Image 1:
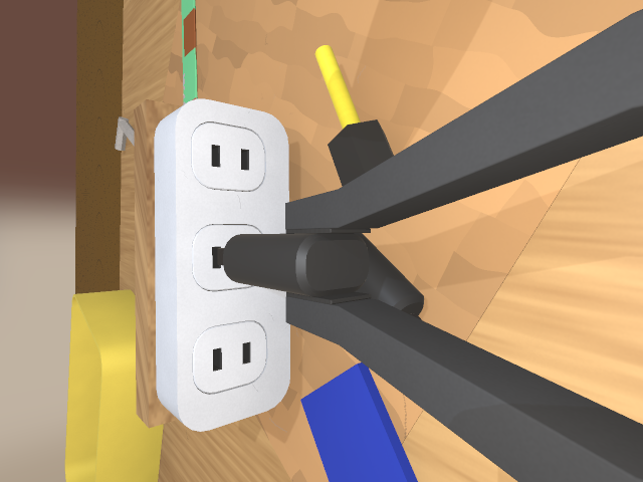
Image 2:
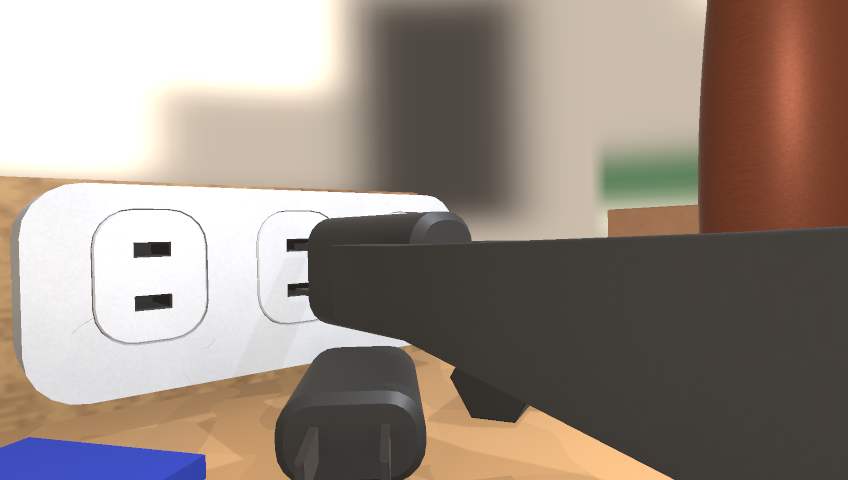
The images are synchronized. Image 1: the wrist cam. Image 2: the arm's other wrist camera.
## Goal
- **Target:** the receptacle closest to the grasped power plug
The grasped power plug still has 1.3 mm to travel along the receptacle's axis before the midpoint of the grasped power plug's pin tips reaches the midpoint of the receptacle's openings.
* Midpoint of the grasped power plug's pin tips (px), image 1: x=233, y=255
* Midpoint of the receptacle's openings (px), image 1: x=231, y=256
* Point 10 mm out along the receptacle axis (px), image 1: x=244, y=257
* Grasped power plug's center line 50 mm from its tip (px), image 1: x=314, y=262
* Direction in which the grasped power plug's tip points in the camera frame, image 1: [-0.65, 0.00, 0.76]
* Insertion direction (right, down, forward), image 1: [-0.64, 0.01, 0.77]
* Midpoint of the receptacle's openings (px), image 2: x=300, y=267
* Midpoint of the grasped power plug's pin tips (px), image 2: x=304, y=268
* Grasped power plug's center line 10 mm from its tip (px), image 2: x=321, y=269
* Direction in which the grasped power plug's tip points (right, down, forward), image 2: [-0.64, 0.00, 0.77]
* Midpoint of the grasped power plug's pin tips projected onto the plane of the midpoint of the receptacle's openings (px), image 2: x=302, y=268
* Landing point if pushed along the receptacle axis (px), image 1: x=232, y=255
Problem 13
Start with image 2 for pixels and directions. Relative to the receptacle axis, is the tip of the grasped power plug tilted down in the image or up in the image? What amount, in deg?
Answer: 0 degrees
